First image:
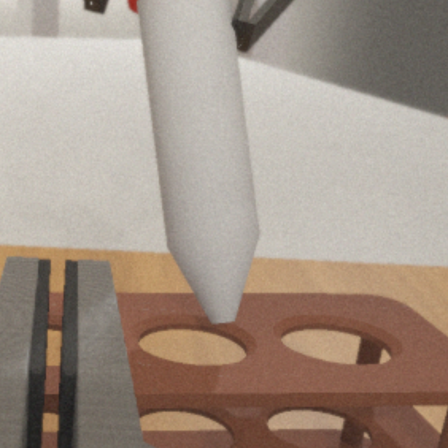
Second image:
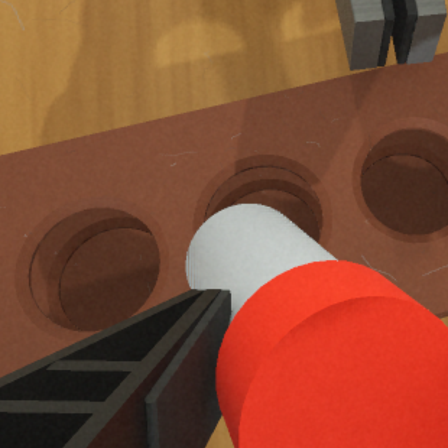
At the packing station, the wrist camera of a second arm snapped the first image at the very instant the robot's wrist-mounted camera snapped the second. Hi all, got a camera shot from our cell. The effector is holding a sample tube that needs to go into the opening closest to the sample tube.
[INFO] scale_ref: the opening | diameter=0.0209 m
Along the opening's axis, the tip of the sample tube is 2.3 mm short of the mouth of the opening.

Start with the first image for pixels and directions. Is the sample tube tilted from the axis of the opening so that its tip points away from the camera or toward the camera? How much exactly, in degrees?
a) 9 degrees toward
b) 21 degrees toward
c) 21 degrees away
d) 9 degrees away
b
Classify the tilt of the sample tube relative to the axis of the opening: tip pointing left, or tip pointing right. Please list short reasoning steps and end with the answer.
Tip at (223,322)
50 mm back along its center line: (191,67)
If it were straight, that would be at (258,54)
The difference has a component of 67.1 px left
At about 5.56 px/mm, that's 67.1 / 5.56 = 12.1 mm
Its upper end leans asin(12.1 / 50) = 14° that way, so its tip points right
So: Right
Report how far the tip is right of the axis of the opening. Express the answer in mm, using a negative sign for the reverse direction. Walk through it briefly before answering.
Tip at (223,322), opening at (193,338)
Gap along the axis ≈ 2.3 mm
Pushed straight in, it lands at (221,333)
Its miss has a component of 27.7 px right
Scale that way ≈ 5.23 px/mm
Offset = 27.7 / 5.23 = 5.3 mm
So: 5.3
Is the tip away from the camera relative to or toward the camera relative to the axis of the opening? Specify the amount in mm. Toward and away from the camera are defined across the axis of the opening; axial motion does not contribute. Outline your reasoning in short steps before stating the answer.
Tip at (223,322), opening at (193,338)
Gap along the axis ≈ 2.3 mm
Pushed straight in, it lands at (221,333)
Its miss has a component of 7.9 px away from the camera
Scale that way ≈ 1.97 px/mm
Offset = 7.9 / 1.97 = 4.0 mm
So: Away, 4.0 mm
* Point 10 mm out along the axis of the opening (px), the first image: (198,289)
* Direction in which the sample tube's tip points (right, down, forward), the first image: [0.13, 0.99, 0.02]
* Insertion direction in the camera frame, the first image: [-0.03, 0.91, 0.41]
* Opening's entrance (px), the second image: (264,220)
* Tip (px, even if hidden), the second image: (230,239)
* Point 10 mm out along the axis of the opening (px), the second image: (261,209)
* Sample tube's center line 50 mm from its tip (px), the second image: (292,323)
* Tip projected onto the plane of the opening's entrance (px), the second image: (231,242)
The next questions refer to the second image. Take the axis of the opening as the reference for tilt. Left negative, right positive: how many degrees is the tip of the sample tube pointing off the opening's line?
-14°
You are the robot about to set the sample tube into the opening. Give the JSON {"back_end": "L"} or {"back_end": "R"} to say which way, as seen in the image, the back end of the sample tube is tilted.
{"back_end": "R"}
